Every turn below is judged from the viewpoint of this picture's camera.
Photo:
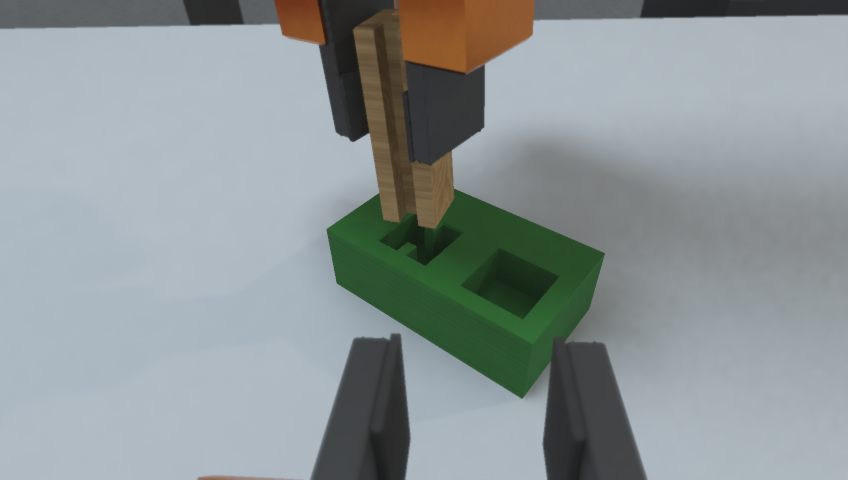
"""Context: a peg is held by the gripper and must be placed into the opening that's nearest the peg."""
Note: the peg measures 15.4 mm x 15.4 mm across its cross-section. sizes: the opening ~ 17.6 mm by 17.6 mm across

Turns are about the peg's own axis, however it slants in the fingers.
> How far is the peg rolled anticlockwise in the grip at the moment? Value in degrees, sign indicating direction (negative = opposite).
+17
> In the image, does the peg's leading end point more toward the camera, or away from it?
Away
